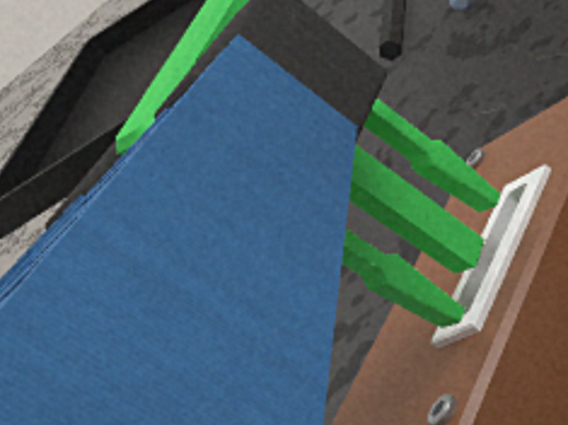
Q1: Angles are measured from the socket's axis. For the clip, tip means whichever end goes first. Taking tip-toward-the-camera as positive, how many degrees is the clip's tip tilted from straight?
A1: -11 degrees

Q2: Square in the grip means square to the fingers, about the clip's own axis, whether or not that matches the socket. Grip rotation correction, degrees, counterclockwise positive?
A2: +19°

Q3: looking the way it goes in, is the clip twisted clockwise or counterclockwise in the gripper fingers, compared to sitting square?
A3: clockwise

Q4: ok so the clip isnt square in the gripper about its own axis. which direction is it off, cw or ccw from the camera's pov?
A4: cw

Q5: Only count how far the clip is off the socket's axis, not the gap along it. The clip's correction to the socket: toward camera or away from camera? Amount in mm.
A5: Away from camera, 5.8 mm.

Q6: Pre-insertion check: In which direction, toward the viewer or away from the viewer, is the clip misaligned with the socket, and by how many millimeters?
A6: Toward the viewer, 5.8 mm

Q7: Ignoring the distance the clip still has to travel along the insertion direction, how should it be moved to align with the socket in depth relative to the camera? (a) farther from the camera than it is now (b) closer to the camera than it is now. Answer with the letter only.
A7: a

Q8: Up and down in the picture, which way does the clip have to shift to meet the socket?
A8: Up
